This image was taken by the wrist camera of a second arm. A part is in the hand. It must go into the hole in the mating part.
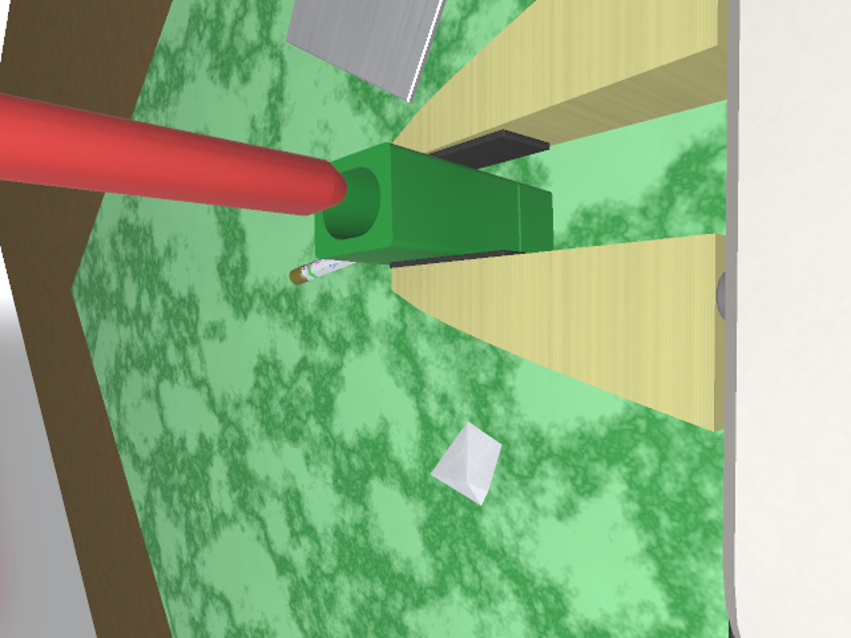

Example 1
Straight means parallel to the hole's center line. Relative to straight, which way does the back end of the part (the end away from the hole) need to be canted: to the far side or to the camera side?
Camera side
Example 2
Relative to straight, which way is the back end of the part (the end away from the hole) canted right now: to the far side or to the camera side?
Far side
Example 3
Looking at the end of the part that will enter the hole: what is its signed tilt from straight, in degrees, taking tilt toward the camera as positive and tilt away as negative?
2°
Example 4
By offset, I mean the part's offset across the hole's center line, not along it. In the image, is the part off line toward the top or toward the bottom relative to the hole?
Toward the top
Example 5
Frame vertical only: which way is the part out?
Toward the top
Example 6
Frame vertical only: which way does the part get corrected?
Toward the bottom
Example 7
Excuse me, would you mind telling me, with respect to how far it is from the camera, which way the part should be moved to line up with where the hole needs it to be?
Farther from the camera
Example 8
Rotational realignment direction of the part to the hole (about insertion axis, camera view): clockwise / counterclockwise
clockwise
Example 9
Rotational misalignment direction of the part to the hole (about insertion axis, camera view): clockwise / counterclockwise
counterclockwise
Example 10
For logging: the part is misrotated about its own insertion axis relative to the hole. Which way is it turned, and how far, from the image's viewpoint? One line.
counterclockwise 8 degrees
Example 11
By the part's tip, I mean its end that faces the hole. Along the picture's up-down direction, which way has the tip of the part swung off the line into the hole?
Upward
